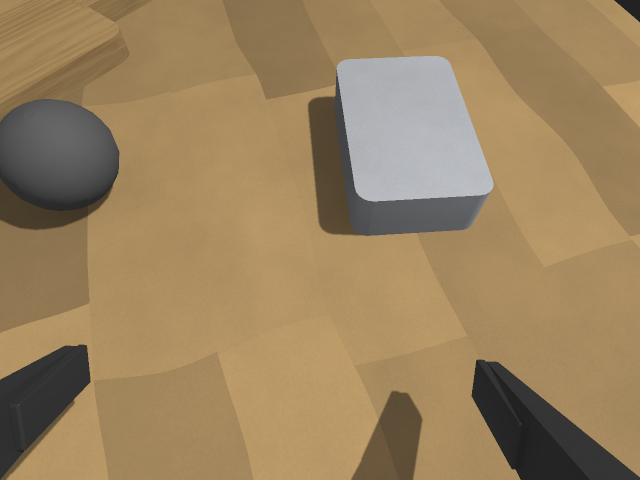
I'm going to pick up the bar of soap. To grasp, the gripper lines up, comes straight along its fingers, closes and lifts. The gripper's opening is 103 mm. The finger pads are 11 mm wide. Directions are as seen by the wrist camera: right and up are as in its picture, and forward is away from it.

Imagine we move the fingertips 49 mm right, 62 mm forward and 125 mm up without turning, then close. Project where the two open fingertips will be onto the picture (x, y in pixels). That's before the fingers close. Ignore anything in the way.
(289, 16) and (539, 25)

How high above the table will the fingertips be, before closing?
41 mm

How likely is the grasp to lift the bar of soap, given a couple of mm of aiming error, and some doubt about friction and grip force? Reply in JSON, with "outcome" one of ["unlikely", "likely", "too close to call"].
{"outcome": "unlikely"}

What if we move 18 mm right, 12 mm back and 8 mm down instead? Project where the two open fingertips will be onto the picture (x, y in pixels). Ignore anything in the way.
(140, 410) and (567, 426)

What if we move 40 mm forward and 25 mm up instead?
(148, 261) and (433, 271)

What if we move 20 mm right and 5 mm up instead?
(165, 343) and (549, 358)
